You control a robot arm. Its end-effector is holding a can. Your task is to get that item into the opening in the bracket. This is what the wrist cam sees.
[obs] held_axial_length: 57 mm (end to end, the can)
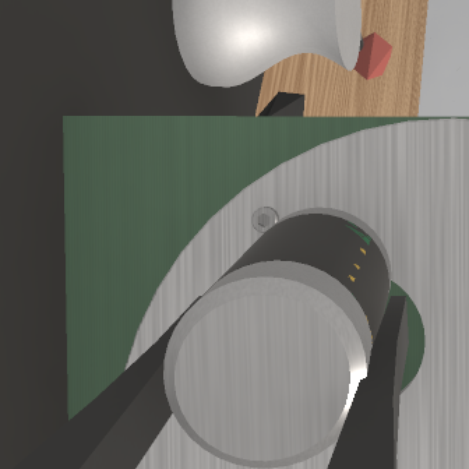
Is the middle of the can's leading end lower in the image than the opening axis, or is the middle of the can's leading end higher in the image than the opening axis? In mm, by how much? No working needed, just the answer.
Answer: Higher, 14.6 mm
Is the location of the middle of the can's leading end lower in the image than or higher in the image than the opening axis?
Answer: Higher
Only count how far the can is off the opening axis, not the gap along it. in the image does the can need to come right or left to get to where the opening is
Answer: right
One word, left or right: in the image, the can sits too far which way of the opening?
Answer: left
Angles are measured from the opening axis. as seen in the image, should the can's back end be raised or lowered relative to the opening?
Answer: it should be raised.
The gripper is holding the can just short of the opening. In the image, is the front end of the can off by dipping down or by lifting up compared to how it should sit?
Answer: up
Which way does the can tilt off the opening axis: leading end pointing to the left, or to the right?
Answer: Left
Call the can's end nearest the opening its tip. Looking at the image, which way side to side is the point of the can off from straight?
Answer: Left
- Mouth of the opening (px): (353, 340)
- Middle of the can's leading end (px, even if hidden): (322, 273)
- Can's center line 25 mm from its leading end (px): (301, 310)
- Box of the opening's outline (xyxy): [281, 269, 424, 411]
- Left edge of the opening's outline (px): (281, 340)
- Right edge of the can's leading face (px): (381, 272)
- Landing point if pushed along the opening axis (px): (328, 269)
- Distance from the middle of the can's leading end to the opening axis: 15.4 mm
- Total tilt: 7.7°
